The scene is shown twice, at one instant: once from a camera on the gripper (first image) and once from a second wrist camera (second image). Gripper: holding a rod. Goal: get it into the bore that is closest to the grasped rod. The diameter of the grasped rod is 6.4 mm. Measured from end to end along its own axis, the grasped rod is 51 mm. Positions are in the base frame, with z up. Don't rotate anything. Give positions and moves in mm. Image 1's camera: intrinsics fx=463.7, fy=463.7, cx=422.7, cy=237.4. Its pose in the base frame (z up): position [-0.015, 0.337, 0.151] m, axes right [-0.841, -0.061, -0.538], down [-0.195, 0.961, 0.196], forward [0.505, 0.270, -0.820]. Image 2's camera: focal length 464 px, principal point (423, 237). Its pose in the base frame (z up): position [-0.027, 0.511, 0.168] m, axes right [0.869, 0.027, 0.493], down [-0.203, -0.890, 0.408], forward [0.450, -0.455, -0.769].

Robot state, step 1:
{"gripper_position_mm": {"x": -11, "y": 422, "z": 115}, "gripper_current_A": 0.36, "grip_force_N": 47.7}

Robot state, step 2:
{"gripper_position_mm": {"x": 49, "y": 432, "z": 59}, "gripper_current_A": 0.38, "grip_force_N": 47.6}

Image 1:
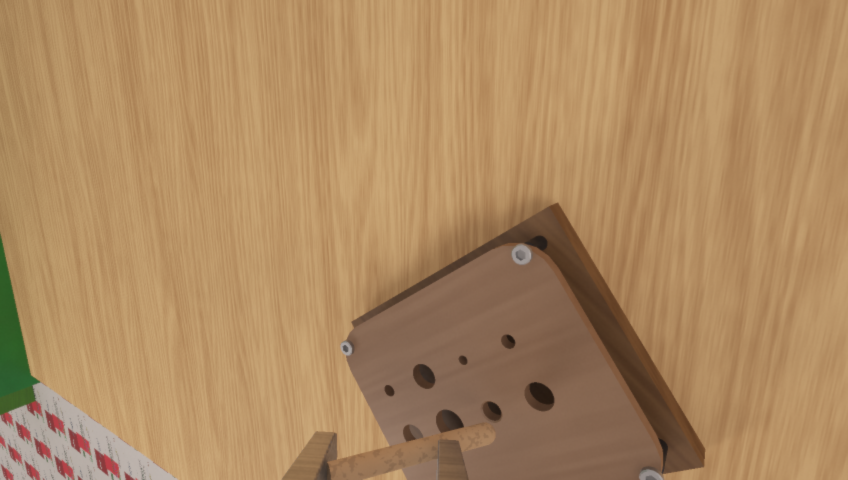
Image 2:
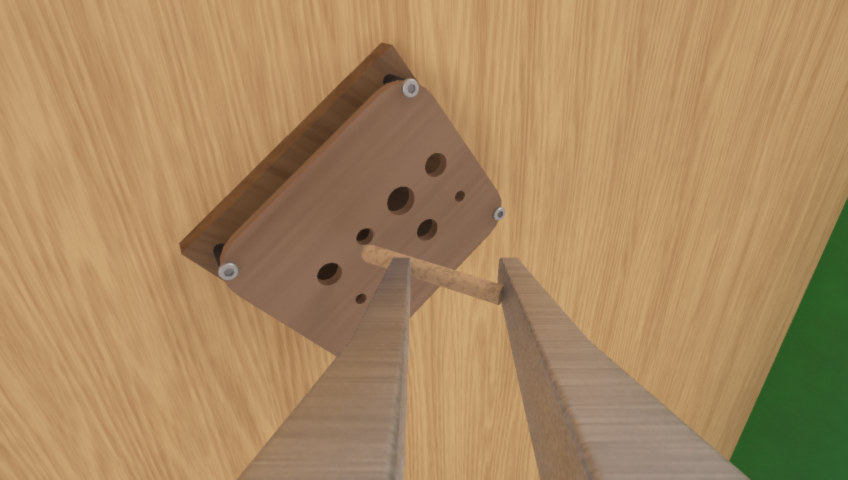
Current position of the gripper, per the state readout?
{"x": 49, "y": 432, "z": 59}
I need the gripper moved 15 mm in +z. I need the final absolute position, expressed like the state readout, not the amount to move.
{"x": 49, "y": 432, "z": 74}
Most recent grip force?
47.6 N
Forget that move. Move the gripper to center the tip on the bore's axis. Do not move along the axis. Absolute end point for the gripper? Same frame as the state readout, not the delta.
{"x": 54, "y": 432, "z": 59}
